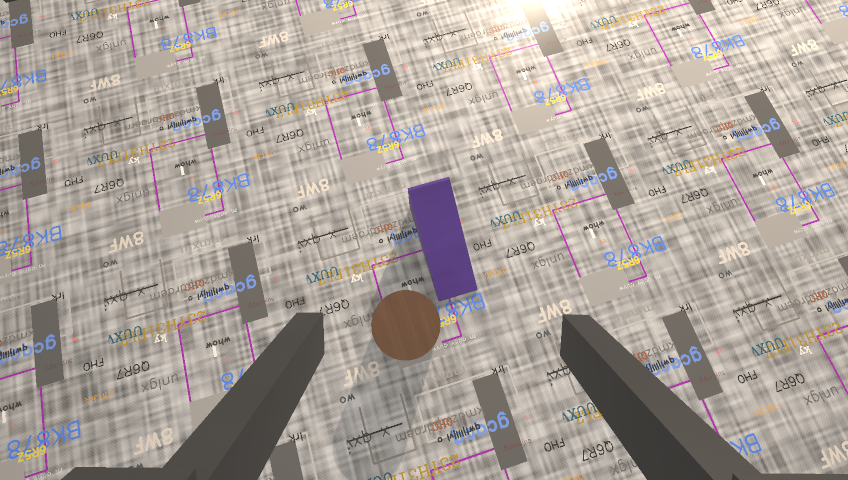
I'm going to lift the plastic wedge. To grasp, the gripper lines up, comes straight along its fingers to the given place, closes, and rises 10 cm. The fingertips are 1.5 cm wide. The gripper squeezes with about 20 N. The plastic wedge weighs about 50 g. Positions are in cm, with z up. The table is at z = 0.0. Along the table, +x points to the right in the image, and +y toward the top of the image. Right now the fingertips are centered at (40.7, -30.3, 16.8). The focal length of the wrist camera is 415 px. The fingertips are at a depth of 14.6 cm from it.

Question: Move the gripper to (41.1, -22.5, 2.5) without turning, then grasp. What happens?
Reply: It slips out of the fingers as they lift.

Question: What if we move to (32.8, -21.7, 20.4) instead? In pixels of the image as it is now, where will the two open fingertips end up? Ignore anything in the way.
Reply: (69, 54) and (327, 56)

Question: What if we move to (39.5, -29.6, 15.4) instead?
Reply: (301, 315) and (515, 317)

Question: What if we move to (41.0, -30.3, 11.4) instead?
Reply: (356, 336) and (529, 338)

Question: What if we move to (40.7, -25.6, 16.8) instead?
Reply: (331, 204) and (550, 206)
